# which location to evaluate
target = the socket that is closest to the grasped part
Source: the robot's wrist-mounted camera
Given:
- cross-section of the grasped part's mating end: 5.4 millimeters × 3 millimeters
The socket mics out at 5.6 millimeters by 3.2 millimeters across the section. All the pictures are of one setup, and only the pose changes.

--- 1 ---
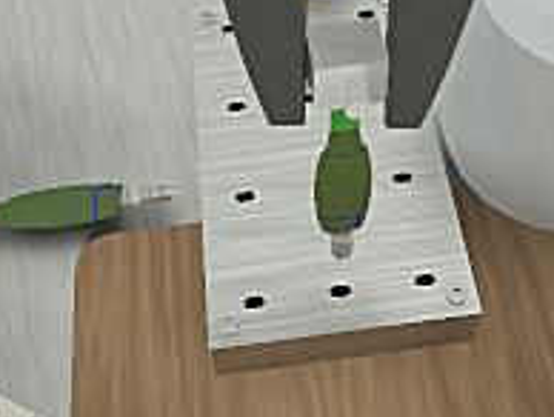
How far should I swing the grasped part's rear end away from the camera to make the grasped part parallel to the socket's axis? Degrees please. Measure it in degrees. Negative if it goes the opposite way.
0.2
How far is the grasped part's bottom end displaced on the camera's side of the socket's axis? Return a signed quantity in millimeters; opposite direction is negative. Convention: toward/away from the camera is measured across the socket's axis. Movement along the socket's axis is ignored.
-4.0
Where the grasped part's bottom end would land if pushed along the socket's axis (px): [341, 277]

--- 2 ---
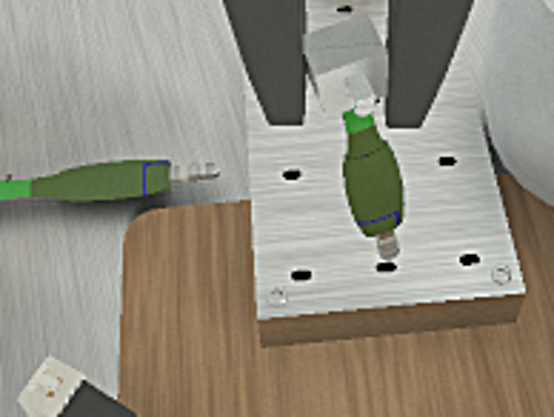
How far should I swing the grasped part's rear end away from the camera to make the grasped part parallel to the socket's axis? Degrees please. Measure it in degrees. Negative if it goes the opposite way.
2.0
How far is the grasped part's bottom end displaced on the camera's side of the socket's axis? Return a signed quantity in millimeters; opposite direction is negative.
3.6
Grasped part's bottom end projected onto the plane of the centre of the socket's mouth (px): [388, 279]
